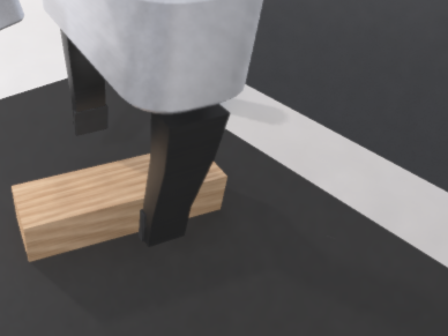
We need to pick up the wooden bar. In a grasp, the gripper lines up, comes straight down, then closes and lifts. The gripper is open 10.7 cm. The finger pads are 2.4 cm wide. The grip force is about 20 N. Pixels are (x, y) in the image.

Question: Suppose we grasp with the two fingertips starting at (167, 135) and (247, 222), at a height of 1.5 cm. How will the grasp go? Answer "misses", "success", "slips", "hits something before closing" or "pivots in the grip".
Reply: success
